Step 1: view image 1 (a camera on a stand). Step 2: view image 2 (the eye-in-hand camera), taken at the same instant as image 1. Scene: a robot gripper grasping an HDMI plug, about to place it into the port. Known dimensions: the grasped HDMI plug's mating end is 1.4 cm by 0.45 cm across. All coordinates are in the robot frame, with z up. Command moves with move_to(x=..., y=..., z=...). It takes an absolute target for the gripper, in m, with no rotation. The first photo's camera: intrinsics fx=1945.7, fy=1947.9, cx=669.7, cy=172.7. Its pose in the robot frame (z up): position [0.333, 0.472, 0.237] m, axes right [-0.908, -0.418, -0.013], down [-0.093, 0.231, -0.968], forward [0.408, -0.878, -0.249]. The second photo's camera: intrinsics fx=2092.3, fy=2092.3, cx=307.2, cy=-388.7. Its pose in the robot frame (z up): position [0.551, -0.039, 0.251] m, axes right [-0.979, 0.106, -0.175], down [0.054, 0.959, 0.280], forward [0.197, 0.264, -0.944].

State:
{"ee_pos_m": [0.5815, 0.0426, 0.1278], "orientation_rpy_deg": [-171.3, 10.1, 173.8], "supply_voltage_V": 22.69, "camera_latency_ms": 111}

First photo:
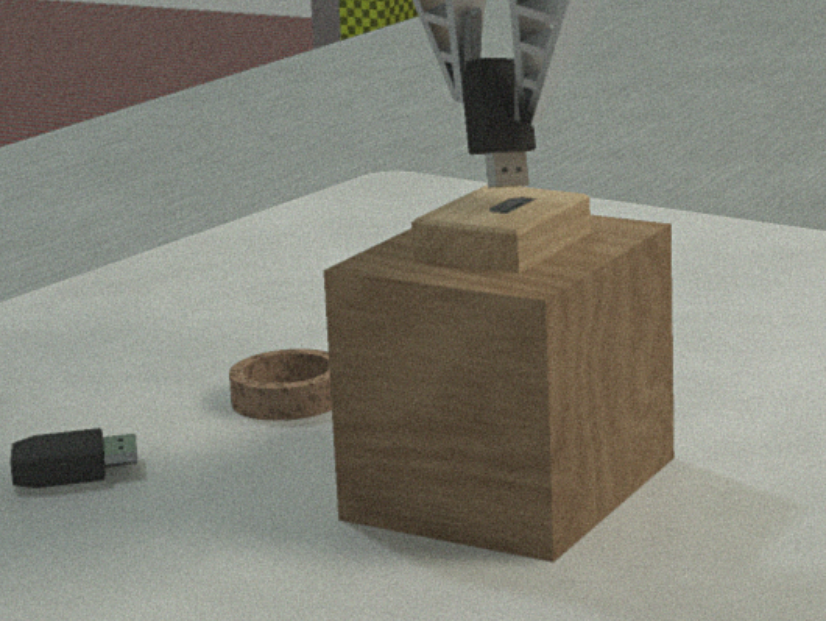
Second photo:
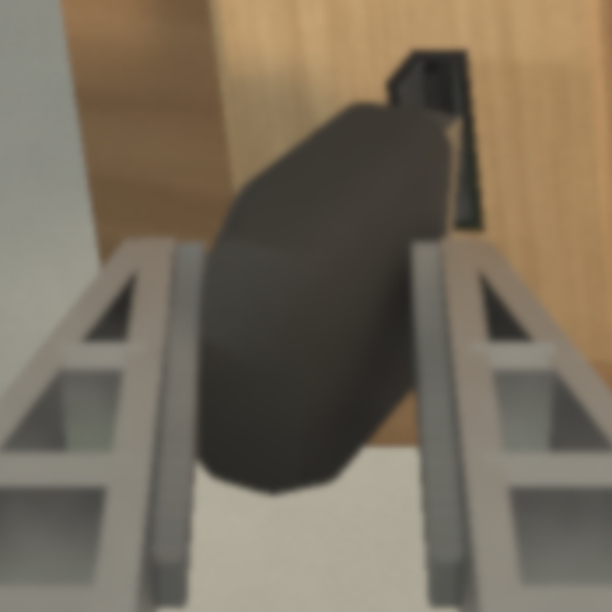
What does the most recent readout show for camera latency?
111 ms

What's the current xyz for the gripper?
[0.5815, 0.0426, 0.1278]

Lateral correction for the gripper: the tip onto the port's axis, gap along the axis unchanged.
move_to(x=0.5815, y=0.0408, z=0.1278)
